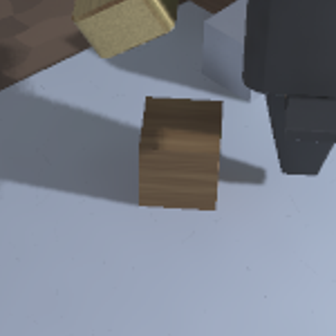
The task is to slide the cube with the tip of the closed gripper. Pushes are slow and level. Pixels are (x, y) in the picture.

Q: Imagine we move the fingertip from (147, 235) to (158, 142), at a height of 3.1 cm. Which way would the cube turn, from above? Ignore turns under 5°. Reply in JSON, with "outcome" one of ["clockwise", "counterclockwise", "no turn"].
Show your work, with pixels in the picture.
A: In the picture, it goes mostly up.
The center of mass is at (180, 153). Projected to the push's height, it's at (181, 131).
The push's line passes left of the center of mass.
Pushing up, left of the center of mass, turns it clockwise.
Answer: {"outcome": "clockwise"}
